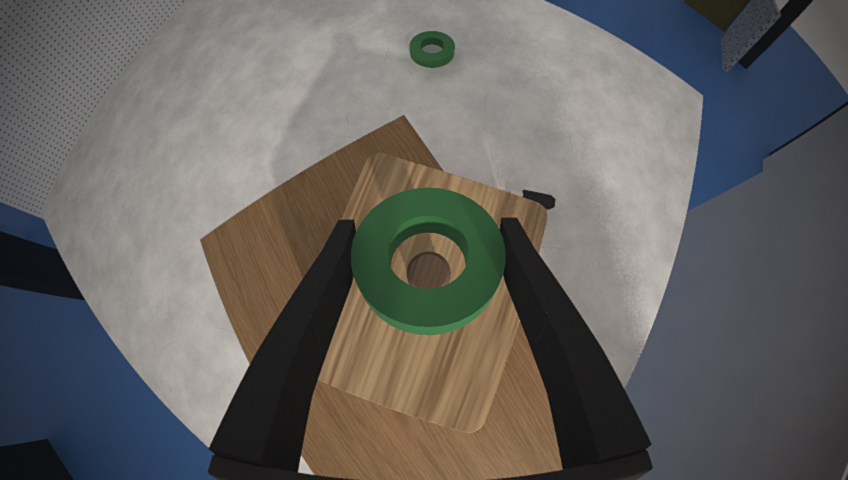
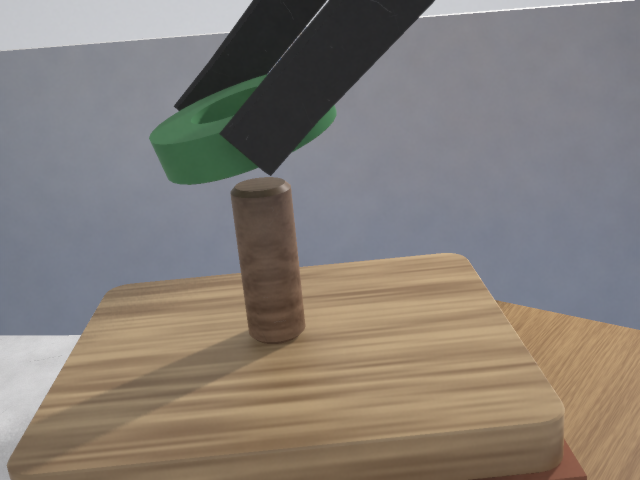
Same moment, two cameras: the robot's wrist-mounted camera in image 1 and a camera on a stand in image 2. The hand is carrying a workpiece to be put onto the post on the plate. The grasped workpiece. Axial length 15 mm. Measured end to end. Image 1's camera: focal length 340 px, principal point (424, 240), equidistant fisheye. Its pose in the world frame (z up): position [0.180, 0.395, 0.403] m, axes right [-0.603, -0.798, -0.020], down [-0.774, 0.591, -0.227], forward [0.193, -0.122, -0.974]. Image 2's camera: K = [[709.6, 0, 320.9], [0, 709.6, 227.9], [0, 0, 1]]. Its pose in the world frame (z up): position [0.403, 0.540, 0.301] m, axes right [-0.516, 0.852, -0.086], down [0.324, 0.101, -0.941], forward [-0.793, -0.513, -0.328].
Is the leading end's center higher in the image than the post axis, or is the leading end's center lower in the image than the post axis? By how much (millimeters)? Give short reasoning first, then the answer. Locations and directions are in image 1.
Leading end at (428, 265), post at (428, 272)
Gap along the axis ≈ 16.2 mm
Pushed straight on, it lands at (428, 270)
Its miss has a component of 2.6 px toward the top of the picture
Scale that way ≈ 1.95 px/mm
Offset = 2.6 / 1.95 = 1.3 mm
Answer: 1.3 mm higher
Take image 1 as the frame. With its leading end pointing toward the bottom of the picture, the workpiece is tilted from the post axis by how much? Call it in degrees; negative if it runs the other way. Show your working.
Leading end at (428, 265)
10 mm back along its center line: (428, 255)
If it were straight, that would be at (428, 261)
The difference has a component of 6.0 px toward the top of the picture
At about 2.27 px/mm, that's 6.0 / 2.27 = 2.6 mm
Its tail end leans asin(2.6 / 10) = 15° that way, so its leading end points toward the bottom of the picture
Answer: 15
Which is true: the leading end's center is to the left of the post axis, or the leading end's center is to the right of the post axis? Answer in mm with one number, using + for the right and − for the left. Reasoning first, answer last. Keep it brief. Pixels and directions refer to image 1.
Leading end at (428, 265), post at (428, 272)
Gap along the axis ≈ 16.2 mm
Pushed straight on, it lands at (428, 270)
Its miss has a component of 0.1 px to the left
Scale that way ≈ 1.97 px/mm
Offset = 0.1 / 1.97 = 0.1 mm
Answer: -0.1
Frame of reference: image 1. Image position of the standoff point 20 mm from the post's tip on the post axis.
(428, 266)
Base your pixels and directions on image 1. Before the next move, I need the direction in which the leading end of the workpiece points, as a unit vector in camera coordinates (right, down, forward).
[0.02, 0.48, 0.88]
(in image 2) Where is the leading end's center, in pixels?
(251, 142)
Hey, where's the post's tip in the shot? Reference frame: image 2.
(260, 183)
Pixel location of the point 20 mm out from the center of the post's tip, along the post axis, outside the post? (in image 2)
(253, 131)
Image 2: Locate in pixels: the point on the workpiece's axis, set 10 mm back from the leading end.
(241, 116)
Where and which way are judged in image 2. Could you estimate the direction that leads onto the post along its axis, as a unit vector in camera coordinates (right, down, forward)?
[0.09, 0.94, 0.33]
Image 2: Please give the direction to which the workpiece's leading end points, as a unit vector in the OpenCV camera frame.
[0.33, 0.86, 0.40]
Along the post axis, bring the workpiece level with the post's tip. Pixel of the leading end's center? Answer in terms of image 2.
(256, 184)
